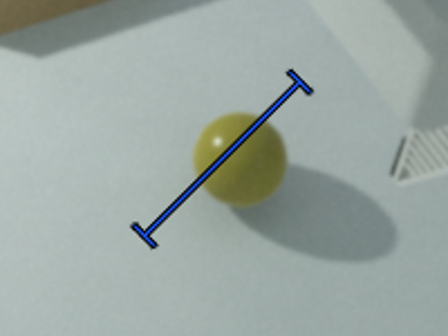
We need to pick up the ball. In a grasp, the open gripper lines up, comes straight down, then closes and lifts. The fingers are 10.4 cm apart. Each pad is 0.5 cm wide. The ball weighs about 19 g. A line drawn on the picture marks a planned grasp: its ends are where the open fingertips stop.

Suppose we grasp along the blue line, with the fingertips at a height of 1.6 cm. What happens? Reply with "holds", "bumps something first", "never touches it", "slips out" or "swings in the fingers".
holds
